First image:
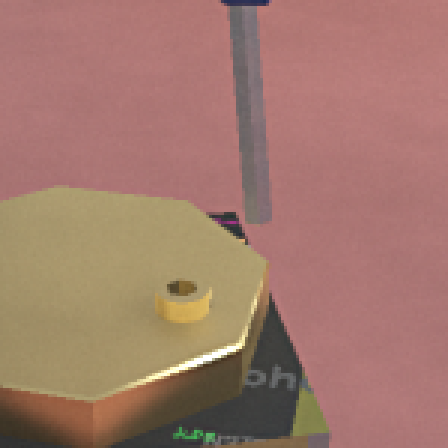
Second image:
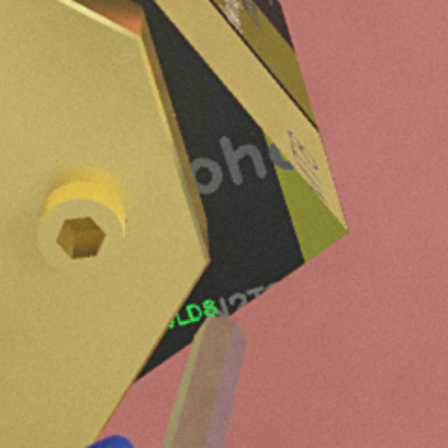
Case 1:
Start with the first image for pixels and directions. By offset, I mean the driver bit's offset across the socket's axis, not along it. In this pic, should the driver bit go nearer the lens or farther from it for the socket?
Farther
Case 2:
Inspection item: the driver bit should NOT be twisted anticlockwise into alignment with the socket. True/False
False
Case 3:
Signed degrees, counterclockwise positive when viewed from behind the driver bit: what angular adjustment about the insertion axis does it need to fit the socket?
+10
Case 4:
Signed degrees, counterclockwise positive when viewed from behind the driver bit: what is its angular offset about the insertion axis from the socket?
-10
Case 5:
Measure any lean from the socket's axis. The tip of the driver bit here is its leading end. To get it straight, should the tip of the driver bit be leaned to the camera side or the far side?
Lean it 11° to the far side.
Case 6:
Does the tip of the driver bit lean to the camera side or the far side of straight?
It leans to the camera side, by 11°.
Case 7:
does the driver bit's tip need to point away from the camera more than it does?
yes
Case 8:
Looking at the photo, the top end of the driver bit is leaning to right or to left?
left
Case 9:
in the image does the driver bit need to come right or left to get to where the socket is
left
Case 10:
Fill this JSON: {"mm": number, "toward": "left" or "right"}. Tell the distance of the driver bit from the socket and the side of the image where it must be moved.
{"mm": 13.6, "toward": "left"}
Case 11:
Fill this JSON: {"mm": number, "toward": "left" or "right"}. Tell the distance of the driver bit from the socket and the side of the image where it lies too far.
{"mm": 13.6, "toward": "right"}
